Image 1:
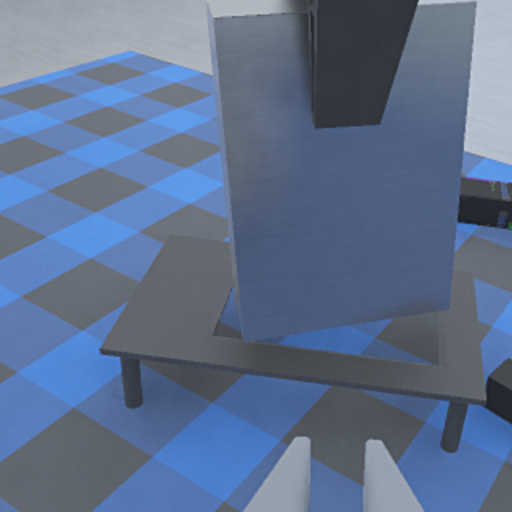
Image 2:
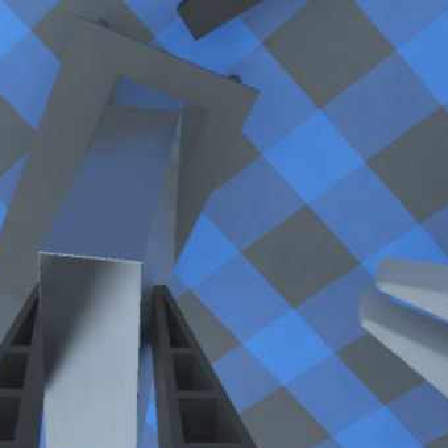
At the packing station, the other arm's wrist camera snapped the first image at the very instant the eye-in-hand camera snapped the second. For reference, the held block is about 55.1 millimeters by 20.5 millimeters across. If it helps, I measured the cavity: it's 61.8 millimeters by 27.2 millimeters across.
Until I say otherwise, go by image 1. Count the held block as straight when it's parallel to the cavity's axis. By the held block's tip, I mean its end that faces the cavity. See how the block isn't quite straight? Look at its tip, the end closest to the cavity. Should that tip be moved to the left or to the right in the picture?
Left

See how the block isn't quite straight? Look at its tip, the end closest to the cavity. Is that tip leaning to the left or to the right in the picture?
Right

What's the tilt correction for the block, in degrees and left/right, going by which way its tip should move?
5° left

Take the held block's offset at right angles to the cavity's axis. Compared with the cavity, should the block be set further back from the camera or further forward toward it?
Further back

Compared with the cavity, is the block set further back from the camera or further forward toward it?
Further forward

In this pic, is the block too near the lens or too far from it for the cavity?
Too near

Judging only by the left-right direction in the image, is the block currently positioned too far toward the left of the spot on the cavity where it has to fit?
No

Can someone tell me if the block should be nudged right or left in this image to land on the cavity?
It should be nudged left.

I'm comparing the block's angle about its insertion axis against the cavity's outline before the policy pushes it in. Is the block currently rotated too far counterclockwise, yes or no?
Yes.

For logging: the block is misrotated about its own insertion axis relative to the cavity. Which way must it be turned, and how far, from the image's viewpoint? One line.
clockwise 20 degrees

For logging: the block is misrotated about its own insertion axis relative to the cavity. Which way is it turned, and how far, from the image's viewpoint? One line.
counterclockwise 20 degrees
